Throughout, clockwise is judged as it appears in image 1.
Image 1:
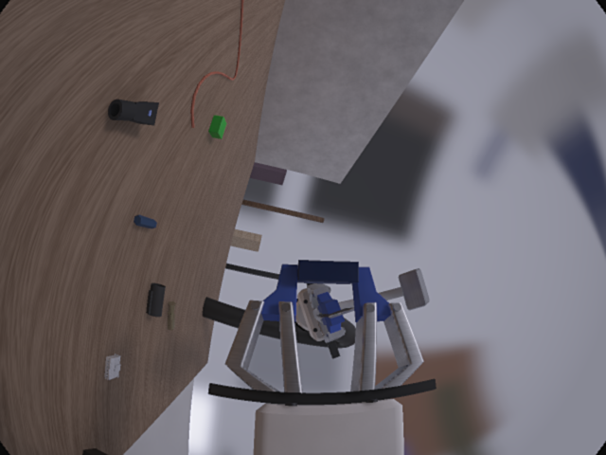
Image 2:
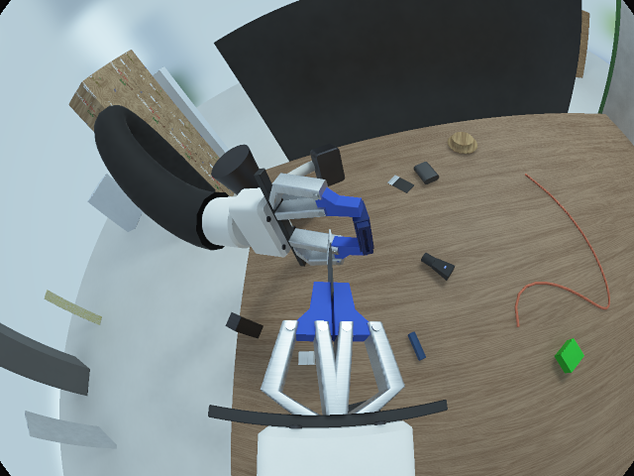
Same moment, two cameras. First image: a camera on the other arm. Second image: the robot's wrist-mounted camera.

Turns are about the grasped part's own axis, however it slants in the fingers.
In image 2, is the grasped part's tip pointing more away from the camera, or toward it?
Away

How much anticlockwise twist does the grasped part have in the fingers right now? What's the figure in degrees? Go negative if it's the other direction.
-3.0

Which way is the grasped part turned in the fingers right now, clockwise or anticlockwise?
Clockwise
